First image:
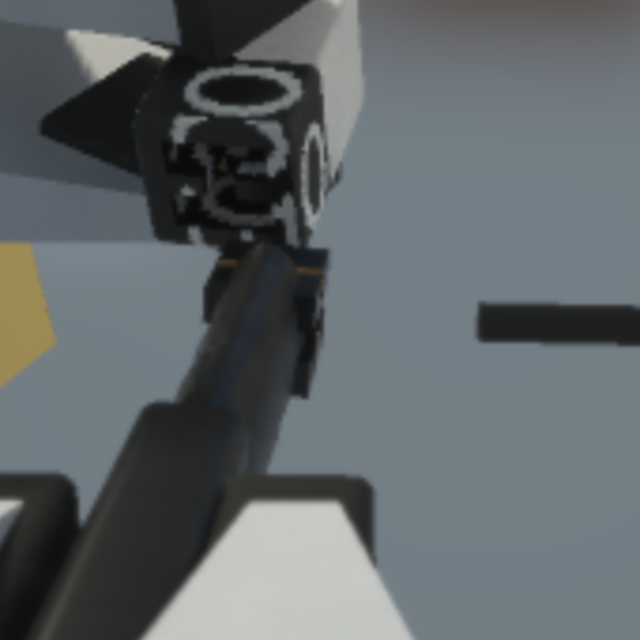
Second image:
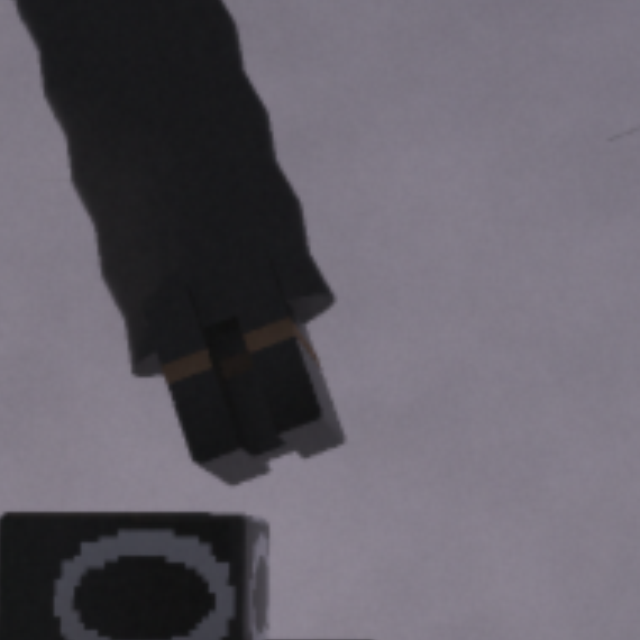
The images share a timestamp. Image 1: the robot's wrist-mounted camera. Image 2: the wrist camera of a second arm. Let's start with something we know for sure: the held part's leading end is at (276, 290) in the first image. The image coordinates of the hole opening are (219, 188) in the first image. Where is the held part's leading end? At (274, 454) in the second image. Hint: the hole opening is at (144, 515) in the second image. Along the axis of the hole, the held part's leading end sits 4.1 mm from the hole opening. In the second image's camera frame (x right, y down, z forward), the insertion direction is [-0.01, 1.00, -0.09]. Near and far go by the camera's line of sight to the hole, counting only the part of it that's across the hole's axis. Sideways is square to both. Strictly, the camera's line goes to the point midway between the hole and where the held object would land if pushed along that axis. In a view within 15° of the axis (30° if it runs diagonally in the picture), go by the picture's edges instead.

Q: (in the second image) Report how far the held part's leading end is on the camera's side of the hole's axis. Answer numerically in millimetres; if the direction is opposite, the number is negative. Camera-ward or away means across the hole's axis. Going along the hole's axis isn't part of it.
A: -4.1

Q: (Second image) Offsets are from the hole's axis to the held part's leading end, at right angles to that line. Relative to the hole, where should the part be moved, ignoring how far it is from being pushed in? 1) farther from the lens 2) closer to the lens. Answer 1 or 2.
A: 2

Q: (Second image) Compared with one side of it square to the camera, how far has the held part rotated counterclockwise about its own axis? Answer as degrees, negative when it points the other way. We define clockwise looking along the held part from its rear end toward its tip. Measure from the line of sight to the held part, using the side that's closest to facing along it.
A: -9

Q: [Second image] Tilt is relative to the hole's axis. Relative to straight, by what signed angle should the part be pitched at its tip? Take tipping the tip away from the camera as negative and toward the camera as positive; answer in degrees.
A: -12°

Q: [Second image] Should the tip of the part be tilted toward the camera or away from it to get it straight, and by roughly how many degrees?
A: Away from the camera, 12°

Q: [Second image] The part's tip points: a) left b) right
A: b

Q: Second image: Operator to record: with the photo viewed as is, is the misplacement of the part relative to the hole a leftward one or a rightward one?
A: Rightward

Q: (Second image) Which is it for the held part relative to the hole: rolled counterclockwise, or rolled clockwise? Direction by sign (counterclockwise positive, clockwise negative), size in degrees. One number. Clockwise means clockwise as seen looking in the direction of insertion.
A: -6
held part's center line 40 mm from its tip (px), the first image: (186, 534)
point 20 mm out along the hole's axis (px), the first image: (140, 351)
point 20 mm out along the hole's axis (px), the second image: (152, 186)
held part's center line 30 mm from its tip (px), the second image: (138, 55)
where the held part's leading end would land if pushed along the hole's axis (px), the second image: (273, 518)
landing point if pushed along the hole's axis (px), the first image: (288, 259)

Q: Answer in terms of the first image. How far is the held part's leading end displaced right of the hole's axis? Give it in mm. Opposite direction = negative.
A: 7.7

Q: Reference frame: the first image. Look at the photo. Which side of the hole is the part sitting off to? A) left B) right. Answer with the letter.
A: B
